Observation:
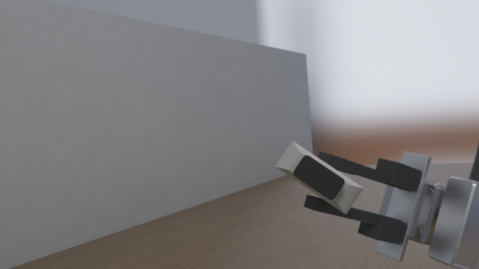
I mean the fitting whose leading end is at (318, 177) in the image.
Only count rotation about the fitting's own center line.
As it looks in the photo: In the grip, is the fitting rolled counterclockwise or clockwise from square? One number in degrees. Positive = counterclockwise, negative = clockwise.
-18

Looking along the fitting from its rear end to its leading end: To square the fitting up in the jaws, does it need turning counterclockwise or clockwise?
clockwise

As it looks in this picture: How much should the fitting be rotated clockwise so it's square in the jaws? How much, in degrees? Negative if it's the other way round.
-18
